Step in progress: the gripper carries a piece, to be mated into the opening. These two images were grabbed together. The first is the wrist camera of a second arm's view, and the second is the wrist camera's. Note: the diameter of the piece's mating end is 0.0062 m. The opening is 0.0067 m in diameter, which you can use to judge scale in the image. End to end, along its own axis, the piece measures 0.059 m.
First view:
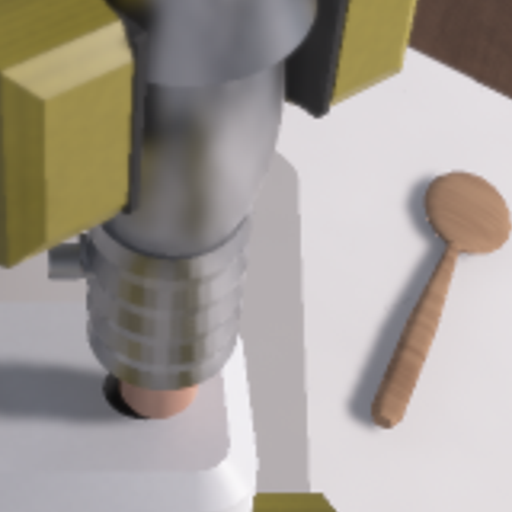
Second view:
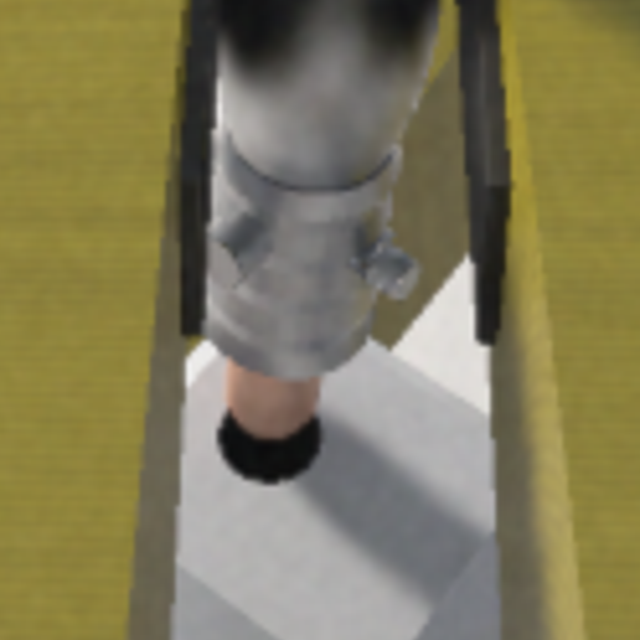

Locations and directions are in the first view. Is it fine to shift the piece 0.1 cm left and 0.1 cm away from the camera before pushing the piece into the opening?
Not yet. Swing the piece's tail end 10 deg away from the camera, pivoting on its tip. Then make that move, and push it straight in.

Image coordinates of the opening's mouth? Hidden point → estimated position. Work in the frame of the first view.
x=144, y=388

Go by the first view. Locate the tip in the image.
x=157, y=395

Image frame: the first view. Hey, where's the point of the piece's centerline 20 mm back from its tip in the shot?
x=168, y=235

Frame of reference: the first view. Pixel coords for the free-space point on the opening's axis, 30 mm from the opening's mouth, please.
x=162, y=77

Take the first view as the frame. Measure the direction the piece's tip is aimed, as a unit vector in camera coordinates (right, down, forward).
[0.02, 0.59, 0.81]

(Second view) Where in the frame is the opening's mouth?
x=269, y=435

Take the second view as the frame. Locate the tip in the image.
x=268, y=409

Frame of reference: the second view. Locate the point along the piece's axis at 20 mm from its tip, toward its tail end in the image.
x=302, y=178

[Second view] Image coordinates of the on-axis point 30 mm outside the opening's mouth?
x=261, y=125

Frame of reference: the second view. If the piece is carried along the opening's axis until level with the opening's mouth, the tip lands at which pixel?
x=268, y=413

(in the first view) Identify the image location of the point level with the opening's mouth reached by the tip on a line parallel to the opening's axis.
x=157, y=399
